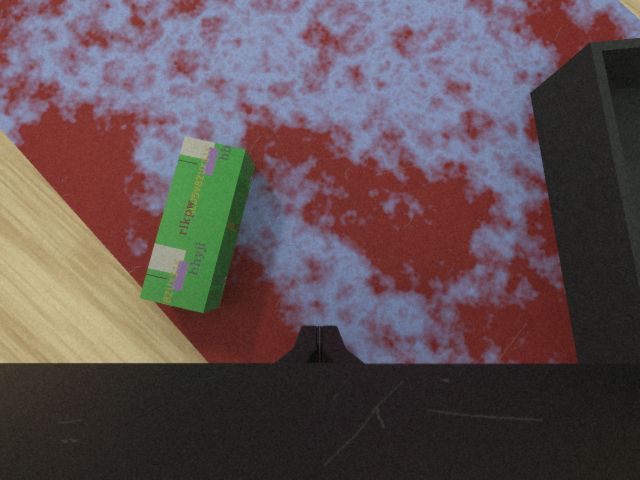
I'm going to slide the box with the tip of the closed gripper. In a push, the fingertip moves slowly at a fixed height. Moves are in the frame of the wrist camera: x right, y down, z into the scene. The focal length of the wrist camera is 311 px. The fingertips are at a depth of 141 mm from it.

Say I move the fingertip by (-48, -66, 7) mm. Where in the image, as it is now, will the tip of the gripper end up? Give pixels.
(218, 196)

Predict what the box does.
It slides, and turns counterclockwise by about 15° (seen from above).
